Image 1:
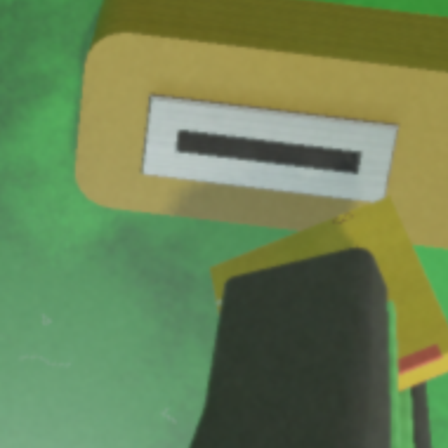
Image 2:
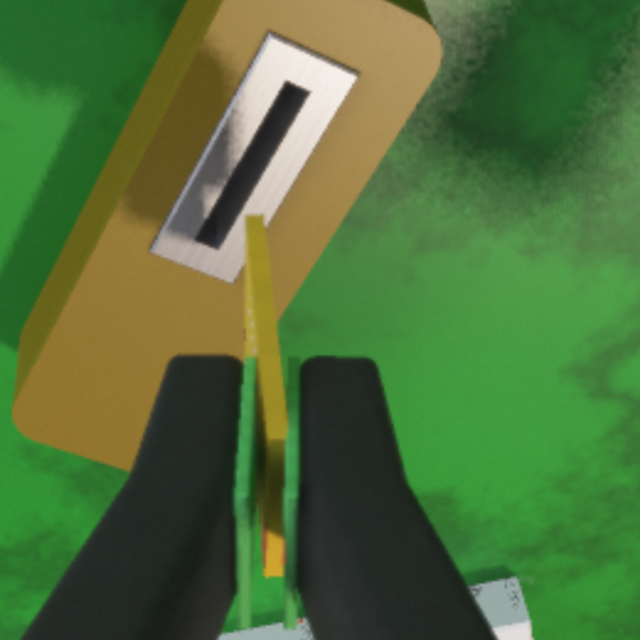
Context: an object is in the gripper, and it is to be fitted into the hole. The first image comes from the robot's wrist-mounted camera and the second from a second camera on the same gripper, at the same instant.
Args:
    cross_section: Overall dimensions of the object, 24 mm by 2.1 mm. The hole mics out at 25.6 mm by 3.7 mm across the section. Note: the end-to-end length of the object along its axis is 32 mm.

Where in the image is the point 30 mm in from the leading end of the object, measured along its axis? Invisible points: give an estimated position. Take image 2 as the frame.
[274, 496]
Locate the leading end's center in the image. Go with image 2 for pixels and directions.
[253, 290]
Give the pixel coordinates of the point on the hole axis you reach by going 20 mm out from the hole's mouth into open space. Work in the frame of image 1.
[267, 235]
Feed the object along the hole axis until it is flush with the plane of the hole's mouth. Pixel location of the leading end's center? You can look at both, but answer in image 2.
[242, 197]
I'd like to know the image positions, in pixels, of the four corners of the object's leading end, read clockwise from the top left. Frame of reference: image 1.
[209, 266], [389, 194], [394, 208], [215, 279]
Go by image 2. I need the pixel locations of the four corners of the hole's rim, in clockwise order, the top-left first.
[285, 79], [312, 91], [218, 250], [193, 240]
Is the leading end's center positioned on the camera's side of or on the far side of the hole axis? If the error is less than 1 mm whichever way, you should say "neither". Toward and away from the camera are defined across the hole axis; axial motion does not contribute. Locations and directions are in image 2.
far side
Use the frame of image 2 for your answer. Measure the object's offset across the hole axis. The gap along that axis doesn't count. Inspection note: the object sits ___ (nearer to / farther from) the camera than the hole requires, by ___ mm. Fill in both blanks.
Farther from, 4 mm
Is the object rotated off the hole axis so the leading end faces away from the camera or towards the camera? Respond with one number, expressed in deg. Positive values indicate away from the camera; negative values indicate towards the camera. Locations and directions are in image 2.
-9
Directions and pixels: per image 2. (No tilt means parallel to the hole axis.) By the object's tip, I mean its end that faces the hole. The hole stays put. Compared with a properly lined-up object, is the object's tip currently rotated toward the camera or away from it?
The tip is rotated 9° toward the camera.
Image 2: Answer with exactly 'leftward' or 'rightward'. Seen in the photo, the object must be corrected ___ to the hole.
rightward
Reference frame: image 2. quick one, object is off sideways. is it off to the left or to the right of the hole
to the left
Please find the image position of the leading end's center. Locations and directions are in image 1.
[302, 237]
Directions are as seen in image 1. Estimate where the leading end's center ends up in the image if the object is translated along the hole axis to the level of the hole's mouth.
[299, 149]
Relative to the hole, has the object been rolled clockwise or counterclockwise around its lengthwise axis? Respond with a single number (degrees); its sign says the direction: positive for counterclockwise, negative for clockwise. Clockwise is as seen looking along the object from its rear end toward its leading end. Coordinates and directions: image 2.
28
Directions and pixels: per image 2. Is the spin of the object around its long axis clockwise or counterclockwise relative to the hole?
counterclockwise
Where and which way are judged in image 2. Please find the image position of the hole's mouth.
[250, 168]
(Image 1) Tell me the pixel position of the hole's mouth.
[268, 151]
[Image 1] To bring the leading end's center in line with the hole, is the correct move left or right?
left
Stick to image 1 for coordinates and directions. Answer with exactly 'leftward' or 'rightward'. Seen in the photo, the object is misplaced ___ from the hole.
rightward
